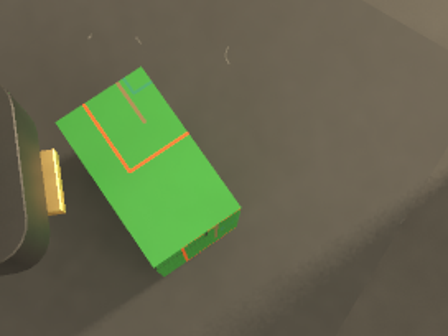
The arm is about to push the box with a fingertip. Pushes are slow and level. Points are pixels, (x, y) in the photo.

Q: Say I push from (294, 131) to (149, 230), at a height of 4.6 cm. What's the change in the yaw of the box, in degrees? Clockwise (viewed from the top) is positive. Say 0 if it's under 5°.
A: 54

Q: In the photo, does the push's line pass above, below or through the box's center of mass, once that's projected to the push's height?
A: Below it

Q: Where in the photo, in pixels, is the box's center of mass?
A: (153, 179)

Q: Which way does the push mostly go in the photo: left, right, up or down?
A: left
